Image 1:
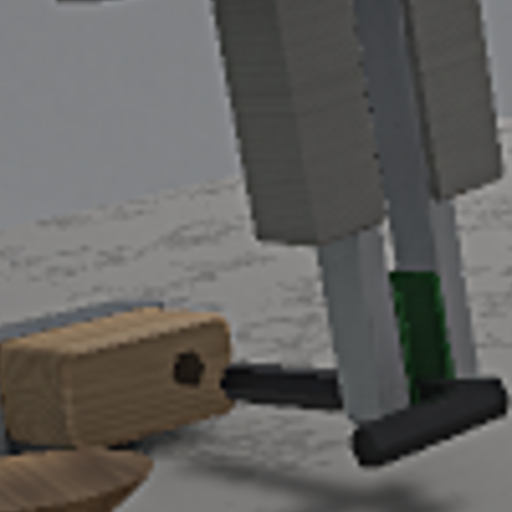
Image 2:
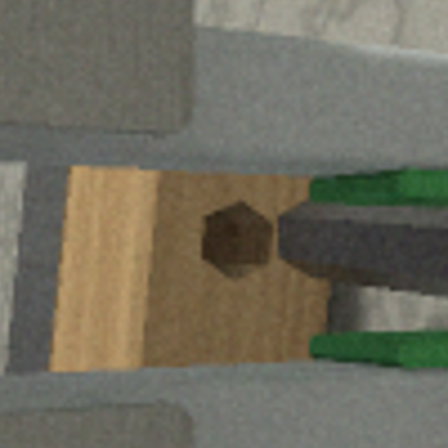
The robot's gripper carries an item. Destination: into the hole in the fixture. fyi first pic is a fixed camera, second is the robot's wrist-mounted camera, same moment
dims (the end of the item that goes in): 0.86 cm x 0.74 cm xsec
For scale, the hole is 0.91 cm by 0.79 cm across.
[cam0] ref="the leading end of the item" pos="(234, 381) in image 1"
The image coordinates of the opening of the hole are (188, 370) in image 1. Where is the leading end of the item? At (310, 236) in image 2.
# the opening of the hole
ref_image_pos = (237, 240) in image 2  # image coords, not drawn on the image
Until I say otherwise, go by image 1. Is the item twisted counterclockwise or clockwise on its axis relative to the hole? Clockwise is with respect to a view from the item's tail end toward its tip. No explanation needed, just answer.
counterclockwise

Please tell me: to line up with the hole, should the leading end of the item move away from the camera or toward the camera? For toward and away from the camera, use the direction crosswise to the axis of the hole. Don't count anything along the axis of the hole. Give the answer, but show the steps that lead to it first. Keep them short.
Image 1: tip at (234, 381), hole at (188, 370)
Image 2: tip at (310, 236), hole at (237, 240)
Let g be the gap along the axis, d the offset away from image 1's camera, and s the offset downward in image 1
s ≈ 1.1 mm
In image 1 it looks 9.9 mm out along the axis: 0.6 g + 0.8 d = 9.9
In image 2 it looks -0.4 mm across the axis (down is positive): -0.92 d + 0.39 s = -0.4
Solving: g = 15.3 mm, d = 0.9 mm
So: toward

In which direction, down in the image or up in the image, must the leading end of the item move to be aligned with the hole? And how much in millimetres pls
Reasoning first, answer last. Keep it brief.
Tip at (234, 381), hole at (188, 370)
Gap along the axis ≈ 15.1 mm
Pushed straight in, it lands at (191, 376)
Its miss has a component of 5.4 px down in the image
Scale that way ≈ 4.68 px/mm
Offset = 5.4 / 4.68 = 1.2 mm
So: up, 1.2 mm

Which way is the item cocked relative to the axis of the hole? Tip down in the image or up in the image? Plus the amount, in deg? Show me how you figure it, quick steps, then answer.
Tip at (234, 381)
50 mm back along its center line: (380, 394)
If it were straight, that would be at (390, 400)
The difference has a component of 4.4 px up in the image
At about 5.16 px/mm, that's 4.4 / 5.16 = 0.9 mm
Its tail end leans asin(0.9 / 50) = 1° that way, so its tip points down in the image
So: down, 1°

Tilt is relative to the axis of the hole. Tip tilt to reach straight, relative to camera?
3° toward the camera.

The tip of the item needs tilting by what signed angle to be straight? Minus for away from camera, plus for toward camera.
+3°

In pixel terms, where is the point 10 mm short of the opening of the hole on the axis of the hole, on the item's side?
(216, 373)

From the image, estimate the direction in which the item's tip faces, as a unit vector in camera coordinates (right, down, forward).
[-0.60, -0.17, 0.78]

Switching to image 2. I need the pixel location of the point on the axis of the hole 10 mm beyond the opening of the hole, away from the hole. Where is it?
(276, 240)

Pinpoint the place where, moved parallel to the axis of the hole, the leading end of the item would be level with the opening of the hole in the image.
(250, 237)
